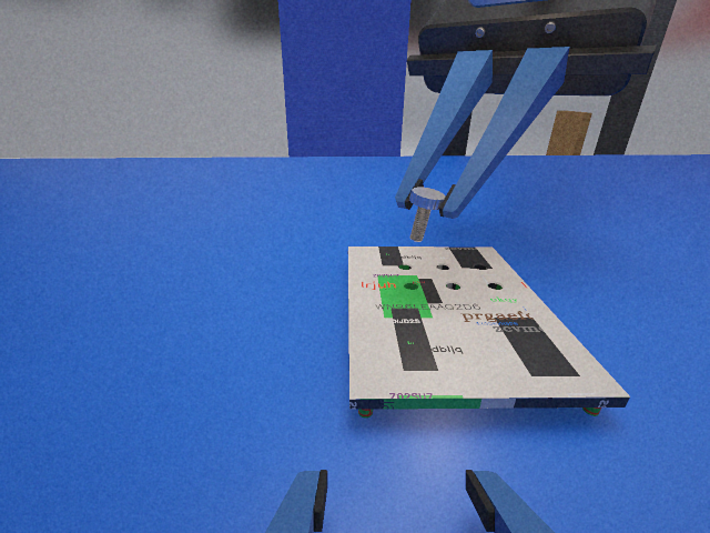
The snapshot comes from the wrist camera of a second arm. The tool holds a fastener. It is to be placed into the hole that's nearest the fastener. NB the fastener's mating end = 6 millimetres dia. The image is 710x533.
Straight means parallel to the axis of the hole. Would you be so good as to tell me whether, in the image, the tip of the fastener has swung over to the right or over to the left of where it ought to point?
It has swung 9° over to the left.
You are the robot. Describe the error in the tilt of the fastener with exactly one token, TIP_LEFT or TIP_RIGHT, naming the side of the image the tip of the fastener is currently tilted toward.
TIP_LEFT
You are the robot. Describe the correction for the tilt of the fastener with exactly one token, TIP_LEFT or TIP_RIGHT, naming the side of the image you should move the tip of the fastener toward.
TIP_RIGHT
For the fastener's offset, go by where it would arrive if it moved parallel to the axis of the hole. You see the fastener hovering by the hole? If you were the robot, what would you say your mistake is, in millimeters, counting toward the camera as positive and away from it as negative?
+3.1 mm
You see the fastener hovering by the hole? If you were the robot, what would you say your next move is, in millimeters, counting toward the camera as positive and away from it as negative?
-3.1 mm
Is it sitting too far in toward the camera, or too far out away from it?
Too far in toward the camera
